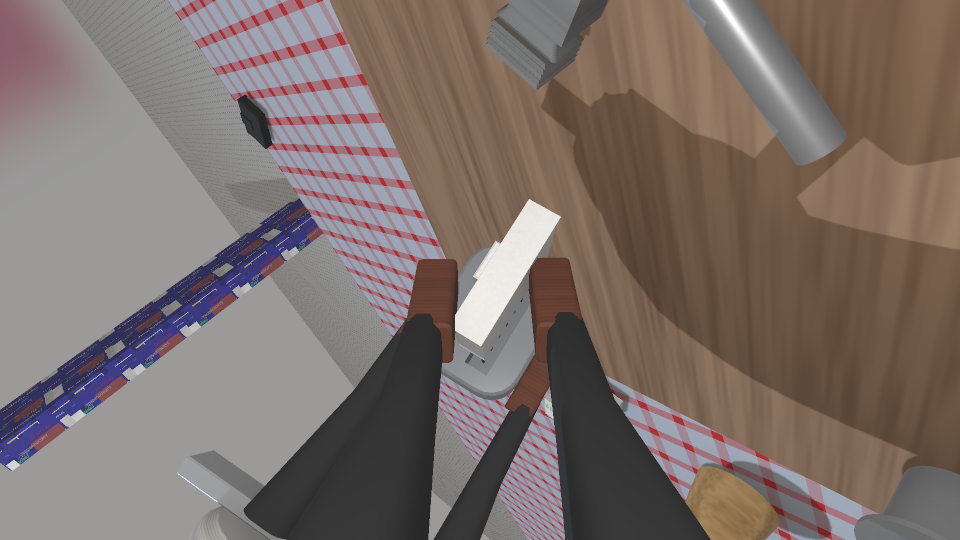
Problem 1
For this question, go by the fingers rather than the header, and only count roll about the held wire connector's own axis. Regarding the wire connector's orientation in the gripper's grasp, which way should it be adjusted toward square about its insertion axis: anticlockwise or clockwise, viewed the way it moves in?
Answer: Anticlockwise
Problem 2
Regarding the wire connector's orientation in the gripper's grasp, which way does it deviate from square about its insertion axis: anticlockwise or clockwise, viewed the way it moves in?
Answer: Clockwise
